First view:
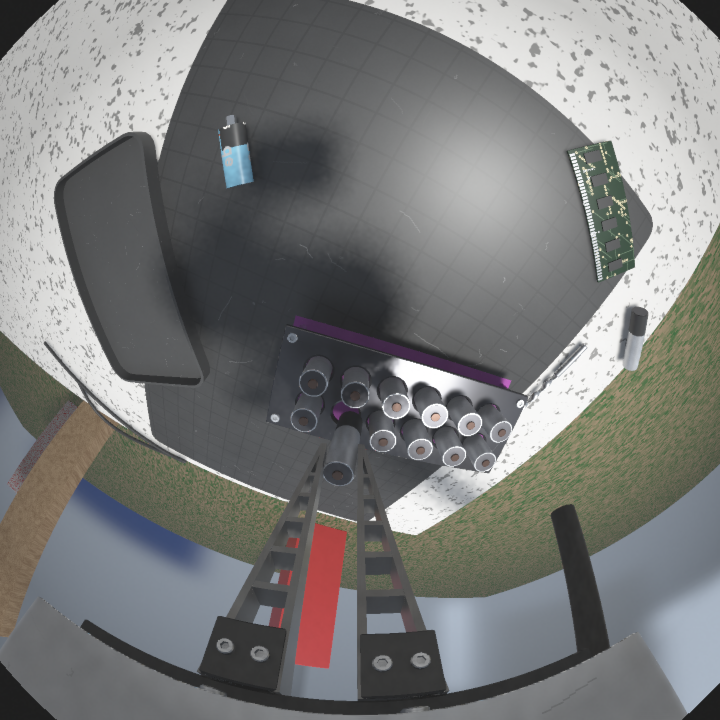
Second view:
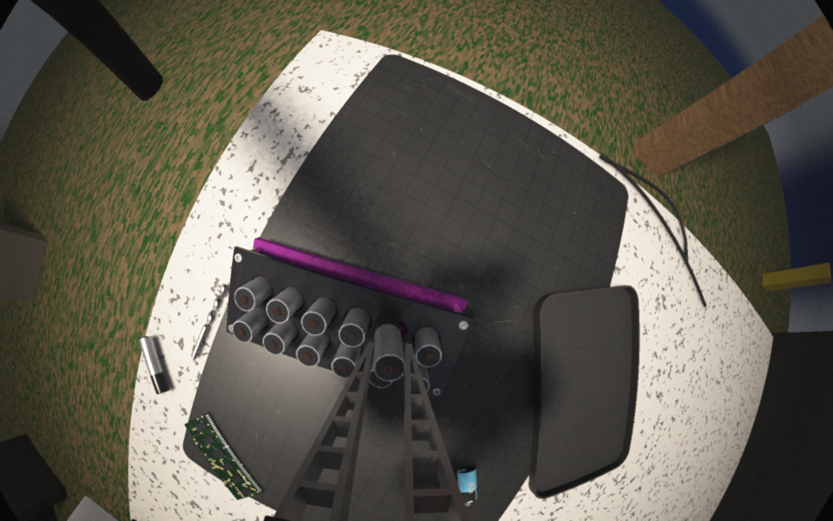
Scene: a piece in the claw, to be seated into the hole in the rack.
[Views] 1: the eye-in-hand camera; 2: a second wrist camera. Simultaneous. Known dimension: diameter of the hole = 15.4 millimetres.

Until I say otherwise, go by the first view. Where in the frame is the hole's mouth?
(345, 413)
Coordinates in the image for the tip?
(350, 421)
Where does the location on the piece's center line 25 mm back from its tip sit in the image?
(345, 444)
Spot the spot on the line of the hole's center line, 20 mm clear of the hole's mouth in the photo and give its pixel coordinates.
(343, 430)
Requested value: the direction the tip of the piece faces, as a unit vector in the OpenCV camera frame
[0.06, -0.29, 0.96]
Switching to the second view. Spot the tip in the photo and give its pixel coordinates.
(387, 323)
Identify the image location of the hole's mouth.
(392, 330)
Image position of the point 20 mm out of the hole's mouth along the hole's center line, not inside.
(390, 346)
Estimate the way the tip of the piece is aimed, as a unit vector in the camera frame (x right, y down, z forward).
[-0.11, -0.20, 0.97]
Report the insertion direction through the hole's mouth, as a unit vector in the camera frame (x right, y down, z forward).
[-0.03, -0.20, 0.98]
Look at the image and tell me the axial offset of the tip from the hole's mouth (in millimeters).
0.7
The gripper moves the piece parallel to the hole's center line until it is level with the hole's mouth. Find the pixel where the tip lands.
(387, 322)
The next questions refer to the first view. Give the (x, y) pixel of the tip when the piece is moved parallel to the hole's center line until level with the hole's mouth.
(350, 421)
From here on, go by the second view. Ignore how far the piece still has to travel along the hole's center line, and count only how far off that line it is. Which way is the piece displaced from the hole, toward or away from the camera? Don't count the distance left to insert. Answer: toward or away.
toward
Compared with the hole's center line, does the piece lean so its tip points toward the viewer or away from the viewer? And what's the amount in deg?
1 degree away
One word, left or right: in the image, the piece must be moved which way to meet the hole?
right
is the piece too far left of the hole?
yes
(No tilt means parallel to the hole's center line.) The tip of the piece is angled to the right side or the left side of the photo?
It is angled to the left side.
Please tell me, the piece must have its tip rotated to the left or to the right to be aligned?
To the right.
